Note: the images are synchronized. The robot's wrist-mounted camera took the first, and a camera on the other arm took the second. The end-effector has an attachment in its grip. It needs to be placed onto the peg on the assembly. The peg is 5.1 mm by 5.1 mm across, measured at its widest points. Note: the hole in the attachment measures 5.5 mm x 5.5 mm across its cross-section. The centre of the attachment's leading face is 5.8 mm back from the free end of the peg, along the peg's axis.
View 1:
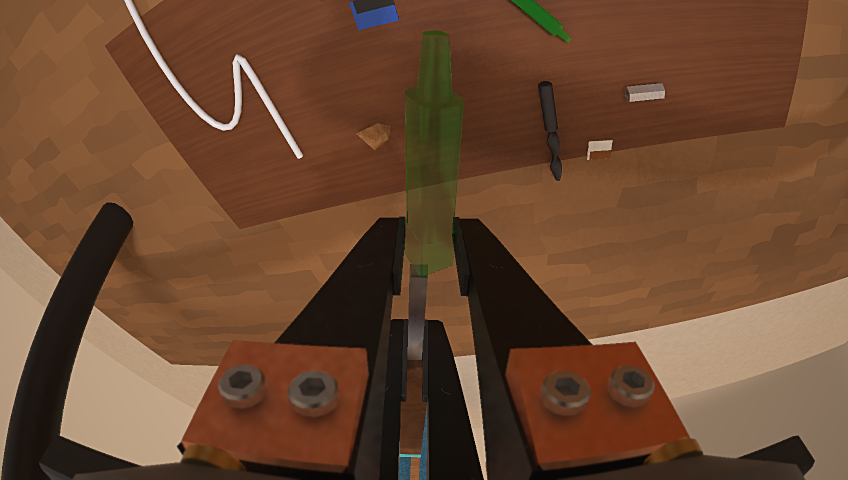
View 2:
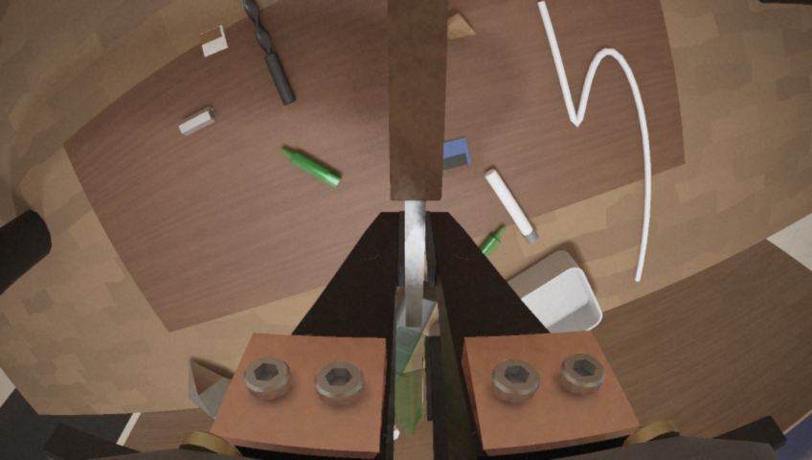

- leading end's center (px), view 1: (428, 259)
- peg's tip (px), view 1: (418, 269)
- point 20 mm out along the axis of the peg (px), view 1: (421, 213)
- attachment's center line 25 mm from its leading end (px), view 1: (431, 182)
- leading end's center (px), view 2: (405, 339)
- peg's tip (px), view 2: (413, 322)
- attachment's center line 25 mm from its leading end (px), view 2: (407, 385)
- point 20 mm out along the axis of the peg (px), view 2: (412, 362)
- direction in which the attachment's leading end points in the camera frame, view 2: [-0.03, -0.87, -0.49]
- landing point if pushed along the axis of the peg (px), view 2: (405, 326)
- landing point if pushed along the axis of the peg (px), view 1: (427, 274)
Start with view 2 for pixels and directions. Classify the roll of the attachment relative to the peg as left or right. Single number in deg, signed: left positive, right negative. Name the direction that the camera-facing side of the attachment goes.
+27.6
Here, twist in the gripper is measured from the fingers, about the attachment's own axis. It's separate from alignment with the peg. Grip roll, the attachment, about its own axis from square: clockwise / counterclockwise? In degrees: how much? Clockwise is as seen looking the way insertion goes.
27.6 deg counterclockwise
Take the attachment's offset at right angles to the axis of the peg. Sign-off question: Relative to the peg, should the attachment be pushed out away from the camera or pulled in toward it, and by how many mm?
Out away from the camera, 2 mm
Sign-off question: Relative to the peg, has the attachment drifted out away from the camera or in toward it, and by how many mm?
In toward the camera, 2 mm
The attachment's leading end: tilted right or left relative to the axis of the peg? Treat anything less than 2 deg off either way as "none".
none
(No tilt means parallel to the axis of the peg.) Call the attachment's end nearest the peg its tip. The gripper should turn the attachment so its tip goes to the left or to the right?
So the tip goes to the right.
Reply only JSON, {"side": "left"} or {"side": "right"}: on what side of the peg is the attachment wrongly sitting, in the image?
{"side": "left"}
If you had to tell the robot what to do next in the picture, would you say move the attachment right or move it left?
I'd say move it right.
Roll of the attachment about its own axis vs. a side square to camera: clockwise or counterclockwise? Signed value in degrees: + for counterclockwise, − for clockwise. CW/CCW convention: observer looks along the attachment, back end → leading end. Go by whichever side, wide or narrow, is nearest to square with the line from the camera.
+29.3
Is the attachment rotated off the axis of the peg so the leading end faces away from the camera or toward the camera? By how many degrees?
1.3 deg away
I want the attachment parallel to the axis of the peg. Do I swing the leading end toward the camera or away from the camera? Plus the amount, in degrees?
1.3 deg toward
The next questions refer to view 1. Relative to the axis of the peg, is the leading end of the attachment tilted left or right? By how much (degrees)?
1.5 deg right
